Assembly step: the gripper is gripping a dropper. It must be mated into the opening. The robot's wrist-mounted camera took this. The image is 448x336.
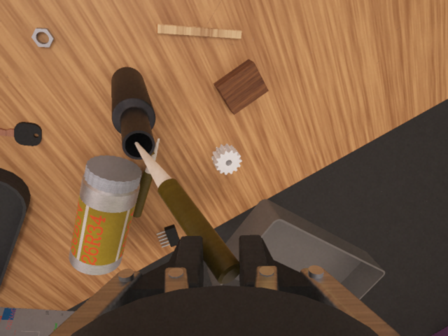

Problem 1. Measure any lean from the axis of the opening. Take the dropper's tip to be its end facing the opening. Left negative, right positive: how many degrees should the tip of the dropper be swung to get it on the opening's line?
17°
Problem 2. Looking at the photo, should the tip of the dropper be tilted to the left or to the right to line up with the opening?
To the right.
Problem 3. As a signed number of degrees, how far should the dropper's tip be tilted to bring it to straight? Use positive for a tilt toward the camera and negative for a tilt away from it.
-13°
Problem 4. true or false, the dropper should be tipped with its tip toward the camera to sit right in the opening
false
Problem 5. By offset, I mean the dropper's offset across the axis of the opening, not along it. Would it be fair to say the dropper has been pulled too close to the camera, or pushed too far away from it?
pulled
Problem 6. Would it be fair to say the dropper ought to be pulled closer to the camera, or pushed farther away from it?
pushed
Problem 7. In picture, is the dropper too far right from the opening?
No
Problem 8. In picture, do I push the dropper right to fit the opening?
Yes
